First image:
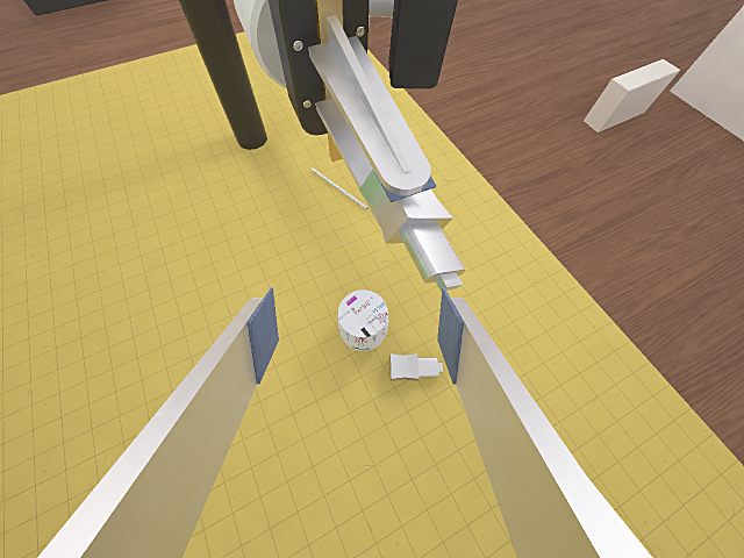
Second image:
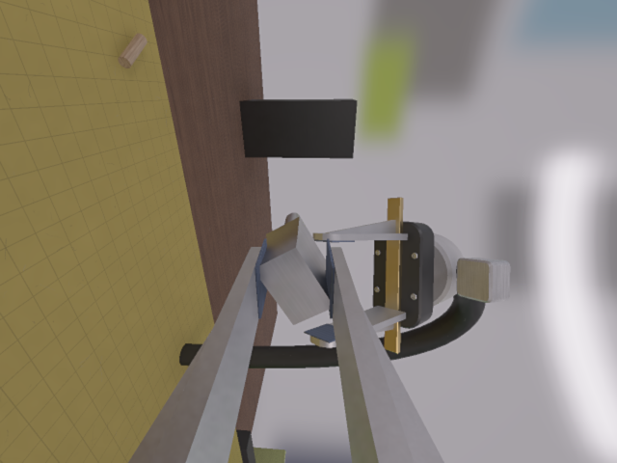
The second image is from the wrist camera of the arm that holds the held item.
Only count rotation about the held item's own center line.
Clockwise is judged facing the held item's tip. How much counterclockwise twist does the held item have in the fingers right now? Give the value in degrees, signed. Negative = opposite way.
-30
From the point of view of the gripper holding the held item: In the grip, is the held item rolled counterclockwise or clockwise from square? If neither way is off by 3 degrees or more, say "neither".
counterclockwise
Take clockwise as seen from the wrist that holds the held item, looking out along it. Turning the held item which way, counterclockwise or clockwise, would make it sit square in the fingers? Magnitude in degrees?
clockwise, 30 degrees
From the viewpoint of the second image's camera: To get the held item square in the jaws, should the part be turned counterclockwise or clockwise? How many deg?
clockwise, 30 degrees
